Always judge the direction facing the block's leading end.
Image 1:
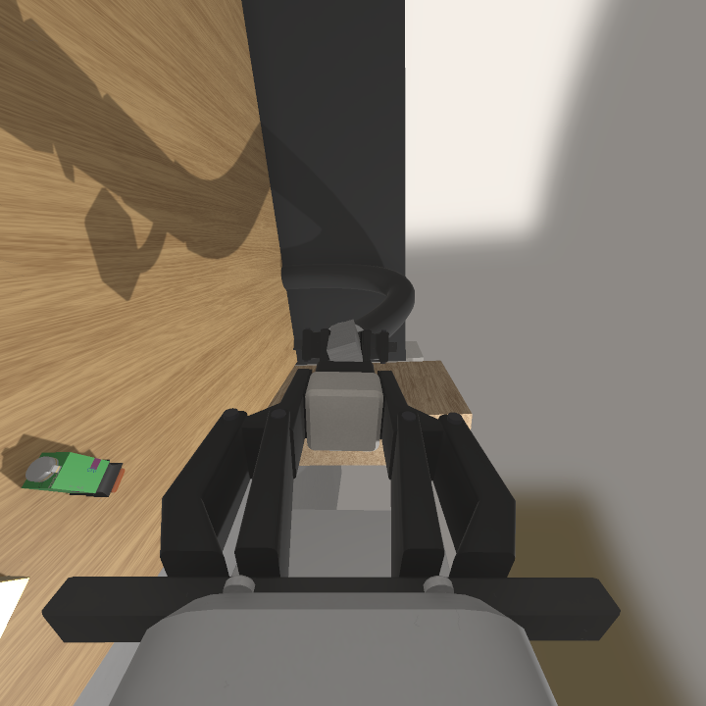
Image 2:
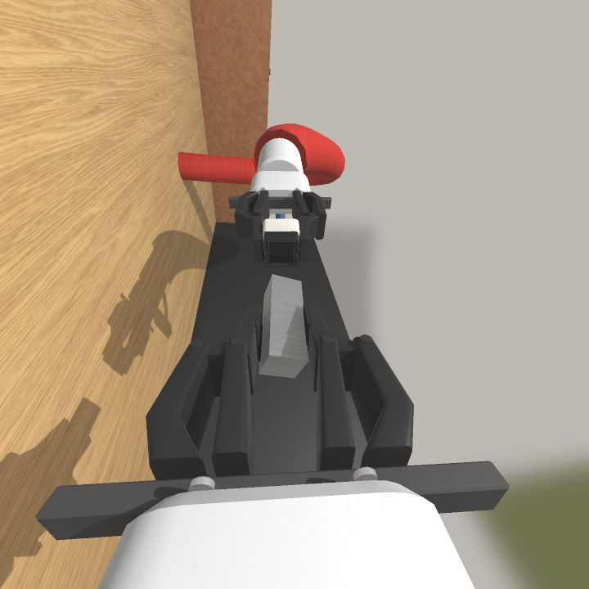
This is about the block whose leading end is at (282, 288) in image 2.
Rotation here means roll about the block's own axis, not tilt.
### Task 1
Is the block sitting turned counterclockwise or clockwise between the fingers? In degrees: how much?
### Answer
Counterclockwise, 18.7 degrees
